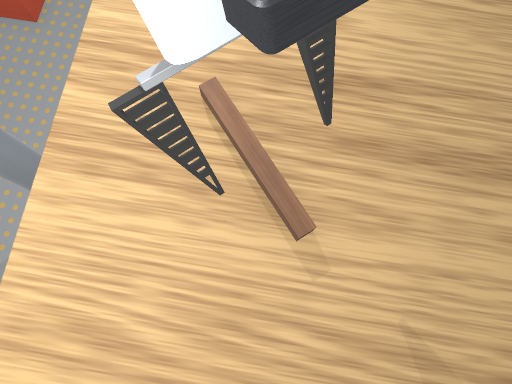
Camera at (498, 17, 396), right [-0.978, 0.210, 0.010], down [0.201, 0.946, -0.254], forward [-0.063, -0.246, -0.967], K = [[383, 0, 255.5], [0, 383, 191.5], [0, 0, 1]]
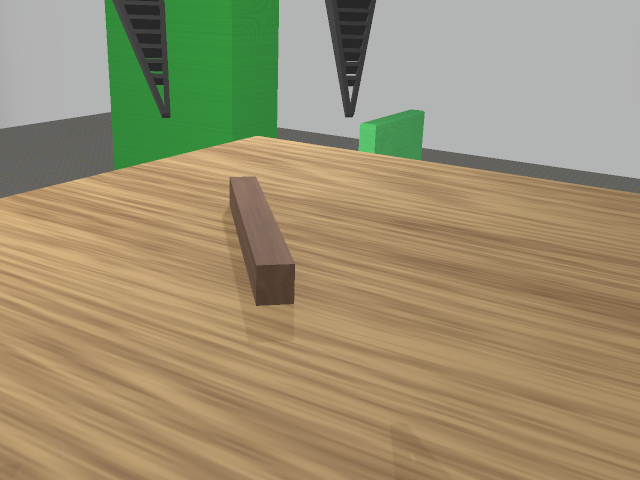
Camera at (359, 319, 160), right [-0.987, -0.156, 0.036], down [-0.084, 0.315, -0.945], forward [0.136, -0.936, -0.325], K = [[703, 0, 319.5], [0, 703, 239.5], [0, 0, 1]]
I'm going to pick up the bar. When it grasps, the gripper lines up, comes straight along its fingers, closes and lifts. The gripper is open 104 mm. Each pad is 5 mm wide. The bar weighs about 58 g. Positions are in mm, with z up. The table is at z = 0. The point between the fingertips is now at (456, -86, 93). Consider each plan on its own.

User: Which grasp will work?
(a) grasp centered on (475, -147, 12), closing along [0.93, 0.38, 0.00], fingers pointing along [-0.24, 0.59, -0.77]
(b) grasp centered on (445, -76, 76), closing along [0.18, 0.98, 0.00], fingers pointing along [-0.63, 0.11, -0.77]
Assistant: (a)

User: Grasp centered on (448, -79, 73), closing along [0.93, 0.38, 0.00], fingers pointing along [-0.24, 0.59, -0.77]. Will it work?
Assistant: No

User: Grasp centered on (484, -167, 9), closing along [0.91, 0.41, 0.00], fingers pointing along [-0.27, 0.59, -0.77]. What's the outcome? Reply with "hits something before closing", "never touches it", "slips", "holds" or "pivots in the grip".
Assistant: holds
